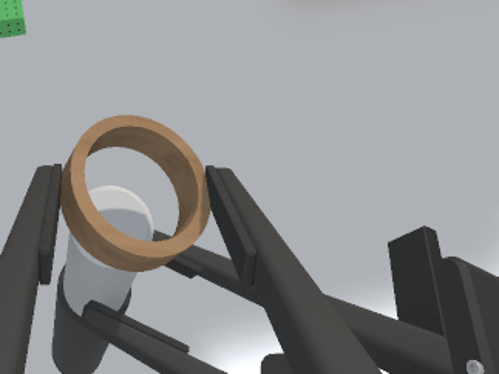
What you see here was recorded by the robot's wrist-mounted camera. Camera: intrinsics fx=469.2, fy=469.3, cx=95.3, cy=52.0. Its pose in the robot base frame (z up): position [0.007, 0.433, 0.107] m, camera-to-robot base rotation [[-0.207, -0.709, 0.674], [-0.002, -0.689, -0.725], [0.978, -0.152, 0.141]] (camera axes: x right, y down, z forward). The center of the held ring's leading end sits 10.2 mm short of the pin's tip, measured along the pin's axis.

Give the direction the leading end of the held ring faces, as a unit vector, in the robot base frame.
[0.11, -0.95, -0.28]

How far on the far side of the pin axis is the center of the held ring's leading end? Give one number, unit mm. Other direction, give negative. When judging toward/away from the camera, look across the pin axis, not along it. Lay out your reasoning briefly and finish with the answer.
Leading end at (126, 198), pin at (113, 221)
Gap along the axis ≈ 10.2 mm
Pushed straight on, it lands at (121, 215)
Its miss has a component of 8.1 px away from the camera
Scale that way ≈ 3.75 px/mm
Offset = 8.1 / 3.75 = 2.2 mm
Answer: 2.2

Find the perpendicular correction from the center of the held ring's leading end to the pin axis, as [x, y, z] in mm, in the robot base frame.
[-1.1, 0.2, -2.4]

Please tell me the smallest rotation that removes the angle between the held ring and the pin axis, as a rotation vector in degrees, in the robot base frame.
[-12, 0, -4]

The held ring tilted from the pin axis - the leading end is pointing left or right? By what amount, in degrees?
left, 12 degrees

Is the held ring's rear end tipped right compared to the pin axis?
yes

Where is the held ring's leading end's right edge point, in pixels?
(189, 227)

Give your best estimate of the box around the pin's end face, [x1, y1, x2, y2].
[78, 189, 146, 256]

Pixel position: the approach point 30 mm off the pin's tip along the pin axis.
(129, 162)

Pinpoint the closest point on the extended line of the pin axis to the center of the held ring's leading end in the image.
(118, 203)

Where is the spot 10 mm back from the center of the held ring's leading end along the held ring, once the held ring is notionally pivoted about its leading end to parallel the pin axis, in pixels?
(132, 178)
